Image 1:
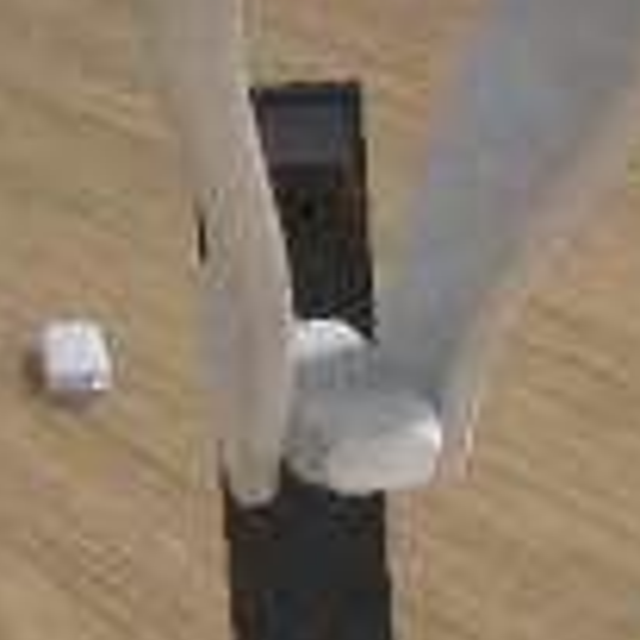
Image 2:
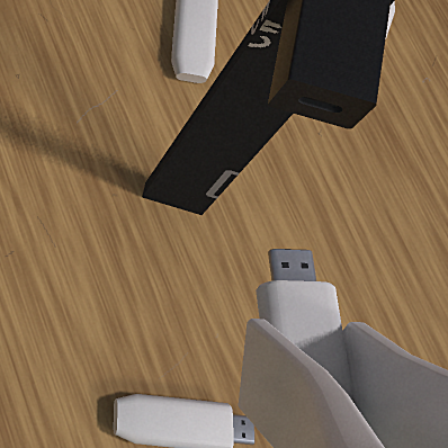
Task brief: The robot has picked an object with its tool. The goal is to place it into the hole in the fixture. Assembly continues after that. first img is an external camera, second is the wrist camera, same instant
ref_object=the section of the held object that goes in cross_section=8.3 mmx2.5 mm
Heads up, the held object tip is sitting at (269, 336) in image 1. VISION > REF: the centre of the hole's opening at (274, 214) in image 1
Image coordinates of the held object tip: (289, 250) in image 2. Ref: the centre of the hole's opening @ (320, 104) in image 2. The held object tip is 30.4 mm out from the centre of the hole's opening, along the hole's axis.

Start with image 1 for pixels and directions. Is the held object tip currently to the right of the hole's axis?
yes
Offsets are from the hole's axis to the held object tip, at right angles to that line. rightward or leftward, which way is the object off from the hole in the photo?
rightward
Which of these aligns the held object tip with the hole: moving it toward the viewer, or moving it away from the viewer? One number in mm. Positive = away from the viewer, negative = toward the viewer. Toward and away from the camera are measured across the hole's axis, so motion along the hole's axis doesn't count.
-3.9
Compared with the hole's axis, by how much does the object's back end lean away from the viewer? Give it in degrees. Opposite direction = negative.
-4
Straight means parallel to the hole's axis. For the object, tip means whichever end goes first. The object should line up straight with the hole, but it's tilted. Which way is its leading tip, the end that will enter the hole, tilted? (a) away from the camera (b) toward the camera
a
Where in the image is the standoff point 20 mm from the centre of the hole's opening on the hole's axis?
(269, 268)
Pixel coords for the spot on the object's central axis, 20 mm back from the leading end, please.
(322, 394)
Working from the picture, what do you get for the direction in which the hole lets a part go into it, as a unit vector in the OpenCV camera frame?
[0.23, -0.25, 0.94]
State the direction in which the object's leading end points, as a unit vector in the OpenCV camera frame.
[-0.05, -0.20, 0.98]
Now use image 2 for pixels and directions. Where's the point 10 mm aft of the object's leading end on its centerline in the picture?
(297, 302)
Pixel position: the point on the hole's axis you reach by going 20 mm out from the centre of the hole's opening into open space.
(305, 194)
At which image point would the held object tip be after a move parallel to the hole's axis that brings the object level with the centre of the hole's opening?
(312, 114)
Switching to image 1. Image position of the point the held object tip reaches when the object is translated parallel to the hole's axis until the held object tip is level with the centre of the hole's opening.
(278, 248)
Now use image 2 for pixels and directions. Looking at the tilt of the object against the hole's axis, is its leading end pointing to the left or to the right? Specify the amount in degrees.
16° left
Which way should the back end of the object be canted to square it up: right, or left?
It should be canted left.
